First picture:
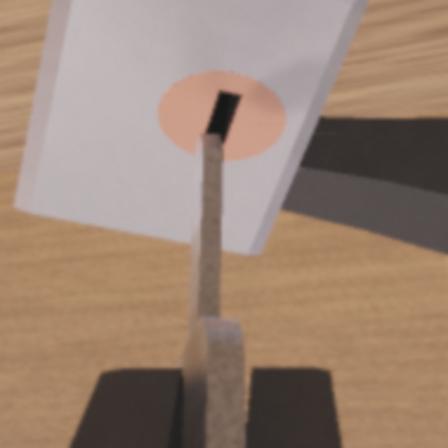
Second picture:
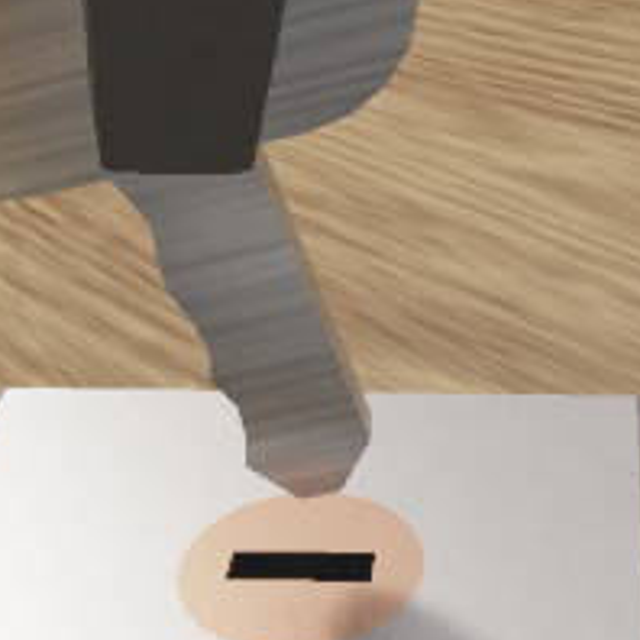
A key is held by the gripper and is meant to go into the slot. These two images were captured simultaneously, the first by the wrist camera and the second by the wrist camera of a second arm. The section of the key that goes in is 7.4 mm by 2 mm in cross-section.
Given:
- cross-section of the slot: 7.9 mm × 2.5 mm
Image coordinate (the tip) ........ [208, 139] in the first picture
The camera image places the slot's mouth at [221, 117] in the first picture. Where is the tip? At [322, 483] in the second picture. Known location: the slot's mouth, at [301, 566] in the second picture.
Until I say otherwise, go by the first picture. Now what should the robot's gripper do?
Tilt the key's back end 4° to the left and 14° nearer to the camera, pivoting on its tip. Roll it 3° clockwise, as seen from its back end. Move the key 1.2 mm to the right and 1.5 mm further from the camera. Then slide it straight in.
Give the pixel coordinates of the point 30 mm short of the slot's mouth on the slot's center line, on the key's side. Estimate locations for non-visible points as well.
[196, 367]
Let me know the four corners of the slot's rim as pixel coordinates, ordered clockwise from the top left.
[219, 89], [242, 94], [224, 144], [201, 139]
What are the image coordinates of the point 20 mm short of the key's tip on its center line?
[202, 331]
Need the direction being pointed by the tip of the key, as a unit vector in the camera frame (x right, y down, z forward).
[-0.03, -0.85, 0.52]
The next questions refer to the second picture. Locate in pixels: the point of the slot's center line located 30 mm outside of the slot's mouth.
[248, 48]
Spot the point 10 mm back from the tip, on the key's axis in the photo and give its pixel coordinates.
[258, 340]
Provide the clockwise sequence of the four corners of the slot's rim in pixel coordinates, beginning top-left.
[233, 551], [376, 553], [370, 582], [225, 580]
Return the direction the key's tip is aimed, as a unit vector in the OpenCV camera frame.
[0.25, 0.77, 0.58]
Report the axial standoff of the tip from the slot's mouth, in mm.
4.7
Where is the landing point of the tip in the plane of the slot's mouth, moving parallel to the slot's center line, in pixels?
[328, 550]
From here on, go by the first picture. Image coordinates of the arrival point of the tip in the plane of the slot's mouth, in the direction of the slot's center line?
[211, 106]
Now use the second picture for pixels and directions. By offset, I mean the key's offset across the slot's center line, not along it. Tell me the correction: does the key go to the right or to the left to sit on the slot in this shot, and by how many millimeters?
To the left, 1.6 millimeters
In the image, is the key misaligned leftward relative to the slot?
No
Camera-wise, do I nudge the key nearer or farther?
nearer
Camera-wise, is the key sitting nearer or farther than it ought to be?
farther
